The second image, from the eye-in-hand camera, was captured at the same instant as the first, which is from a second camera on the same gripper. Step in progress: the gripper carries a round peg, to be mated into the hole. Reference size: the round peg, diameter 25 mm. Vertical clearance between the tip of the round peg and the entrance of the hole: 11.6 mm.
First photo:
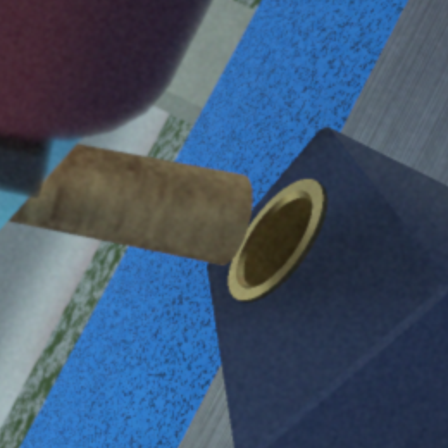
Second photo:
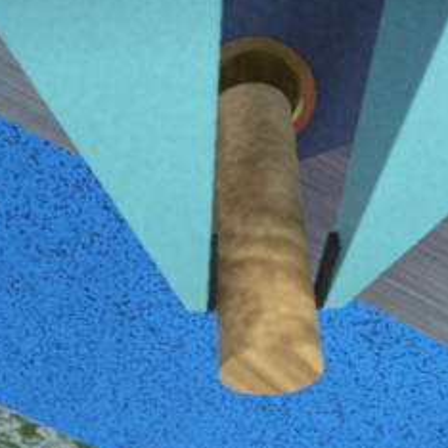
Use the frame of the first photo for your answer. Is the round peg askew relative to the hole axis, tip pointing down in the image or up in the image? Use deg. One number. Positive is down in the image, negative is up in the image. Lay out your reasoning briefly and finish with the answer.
Tip at (231, 220)
30 mm back along its center line: (119, 198)
If it were straight, that would be at (131, 168)
The difference has a component of 31.4 px down in the image
At about 3.71 px/mm, that's 31.4 / 3.71 = 8.5 mm
Its tail end leans asin(8.5 / 30) = 16° that way, so its tip points up in the image
So: -16
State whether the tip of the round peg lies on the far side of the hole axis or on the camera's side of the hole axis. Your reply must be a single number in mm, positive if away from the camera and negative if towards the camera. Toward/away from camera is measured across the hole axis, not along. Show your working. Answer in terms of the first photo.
The first photo: tip at (231, 220), hole at (271, 239)
The second photo: tip at (249, 117), hole at (255, 95)
Let g be the gap along the axis, d the offset away from the first photo's camera, and s the offset downward in the first photo
s ≈ 0.3 mm
In the first photo it looks 10.9 mm out along the axis: 0.92 g + 0.38 d = 10.9
In the second photo it looks 6.4 mm out along the axis: 0.52 g + 0.74 d + 0.42 s = 6.4
Solving: g = 11.8 mm, d = 0.2 mm
So: 0.2
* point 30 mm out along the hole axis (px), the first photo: (170, 187)
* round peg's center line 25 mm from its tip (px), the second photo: (254, 180)
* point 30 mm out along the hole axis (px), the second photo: (239, 152)
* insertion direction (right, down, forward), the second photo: [0.21, -0.77, 0.60]
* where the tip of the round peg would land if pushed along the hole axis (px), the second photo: (255, 96)
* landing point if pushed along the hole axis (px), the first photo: (270, 240)
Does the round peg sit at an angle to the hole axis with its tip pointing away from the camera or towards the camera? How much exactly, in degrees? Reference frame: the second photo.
towards, 7°
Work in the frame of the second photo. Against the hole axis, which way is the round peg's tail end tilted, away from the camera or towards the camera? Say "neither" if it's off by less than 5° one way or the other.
away
